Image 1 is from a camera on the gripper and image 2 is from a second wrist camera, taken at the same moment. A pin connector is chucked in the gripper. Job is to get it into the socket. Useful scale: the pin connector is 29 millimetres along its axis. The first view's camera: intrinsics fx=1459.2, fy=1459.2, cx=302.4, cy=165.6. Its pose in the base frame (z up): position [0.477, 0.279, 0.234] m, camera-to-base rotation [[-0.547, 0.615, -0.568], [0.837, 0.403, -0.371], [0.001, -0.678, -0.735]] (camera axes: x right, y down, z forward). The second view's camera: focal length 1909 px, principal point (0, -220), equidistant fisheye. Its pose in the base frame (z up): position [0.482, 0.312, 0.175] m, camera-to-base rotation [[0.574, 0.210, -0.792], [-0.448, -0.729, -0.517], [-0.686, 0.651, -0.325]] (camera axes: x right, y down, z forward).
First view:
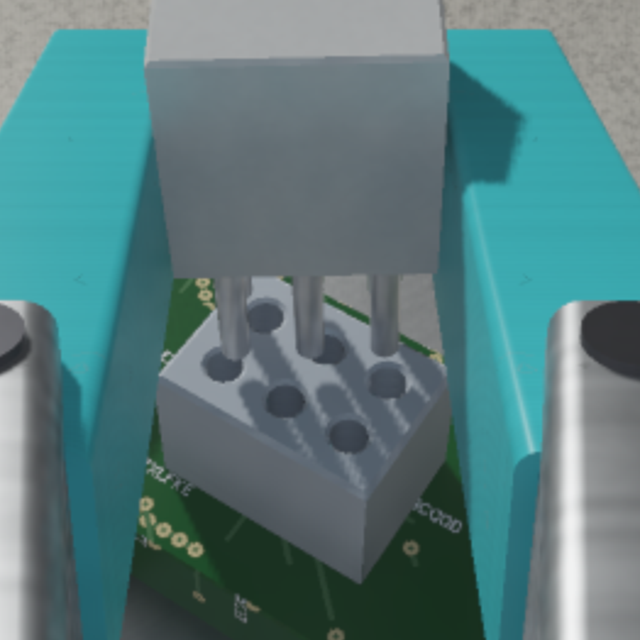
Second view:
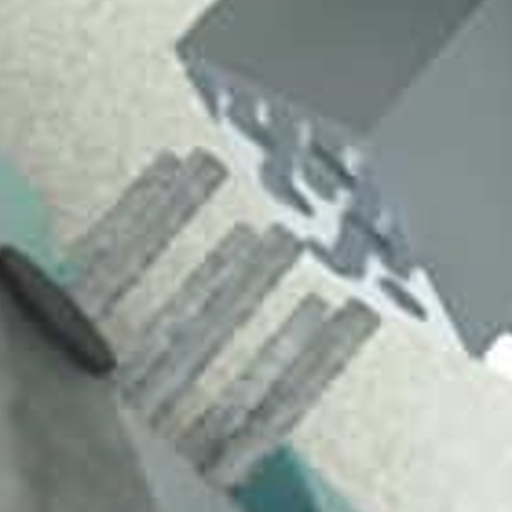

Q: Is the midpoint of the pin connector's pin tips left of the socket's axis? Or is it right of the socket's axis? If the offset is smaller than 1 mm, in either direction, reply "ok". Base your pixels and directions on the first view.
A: ok

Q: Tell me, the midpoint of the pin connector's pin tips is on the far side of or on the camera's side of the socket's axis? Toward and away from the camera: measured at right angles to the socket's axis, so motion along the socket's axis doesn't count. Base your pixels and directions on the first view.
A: far side

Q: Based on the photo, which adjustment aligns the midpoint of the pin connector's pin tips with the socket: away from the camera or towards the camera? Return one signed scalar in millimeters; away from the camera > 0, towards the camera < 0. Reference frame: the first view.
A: -3.5

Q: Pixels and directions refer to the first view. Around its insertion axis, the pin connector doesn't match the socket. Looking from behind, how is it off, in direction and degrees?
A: Counter-clockwise by 33.2°

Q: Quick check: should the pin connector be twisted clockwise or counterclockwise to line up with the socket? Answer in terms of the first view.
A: clockwise

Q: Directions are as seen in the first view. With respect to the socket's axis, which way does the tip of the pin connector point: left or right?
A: right

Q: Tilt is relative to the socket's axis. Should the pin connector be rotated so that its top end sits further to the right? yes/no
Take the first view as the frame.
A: yes
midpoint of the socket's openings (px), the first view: (305, 372)
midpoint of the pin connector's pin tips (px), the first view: (310, 317)
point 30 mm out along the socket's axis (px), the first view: (307, 51)
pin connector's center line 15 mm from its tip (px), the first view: (303, 168)
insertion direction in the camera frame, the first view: [0.00, 0.68, 0.73]
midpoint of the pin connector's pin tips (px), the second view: (271, 235)
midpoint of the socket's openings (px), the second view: (326, 214)
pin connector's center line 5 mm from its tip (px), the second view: (201, 315)
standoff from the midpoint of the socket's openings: 1.6 mm
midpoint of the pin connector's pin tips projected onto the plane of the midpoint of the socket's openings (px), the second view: (293, 210)
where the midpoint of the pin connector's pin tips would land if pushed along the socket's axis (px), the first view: (309, 331)

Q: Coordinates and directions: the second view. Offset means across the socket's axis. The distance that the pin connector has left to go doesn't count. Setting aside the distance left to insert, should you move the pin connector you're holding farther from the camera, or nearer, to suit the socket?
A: Nearer

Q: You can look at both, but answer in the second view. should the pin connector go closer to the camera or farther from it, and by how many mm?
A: closer to the camera, 3.3 mm
